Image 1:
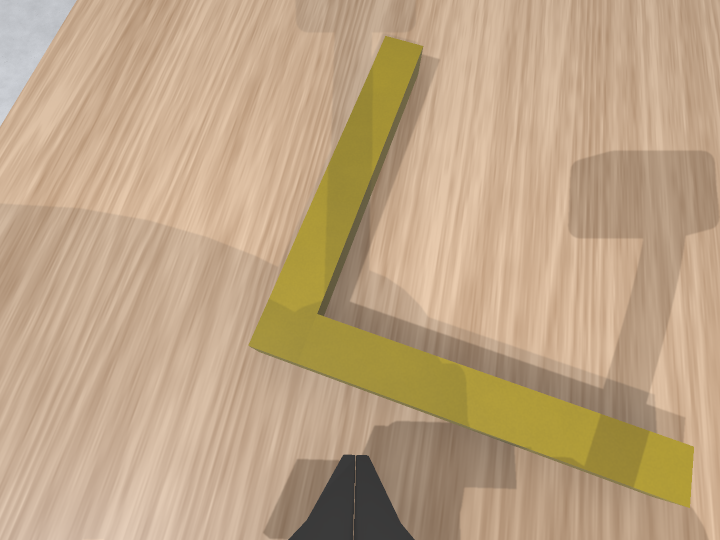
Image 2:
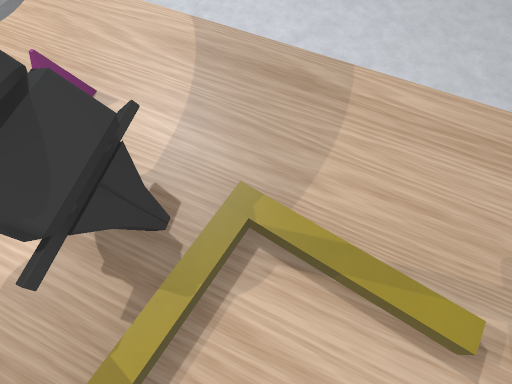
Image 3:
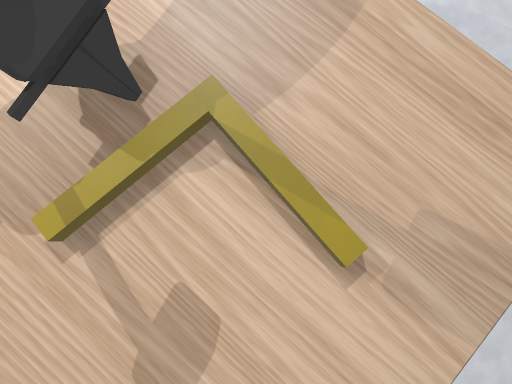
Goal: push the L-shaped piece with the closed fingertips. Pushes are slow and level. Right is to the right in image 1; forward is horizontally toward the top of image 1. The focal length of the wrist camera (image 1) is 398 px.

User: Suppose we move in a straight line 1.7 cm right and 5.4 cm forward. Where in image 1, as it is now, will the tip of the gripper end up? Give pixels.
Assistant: (401, 311)

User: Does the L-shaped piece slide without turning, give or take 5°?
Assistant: Yes.

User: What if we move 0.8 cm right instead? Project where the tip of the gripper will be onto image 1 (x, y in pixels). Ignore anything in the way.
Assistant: (378, 469)
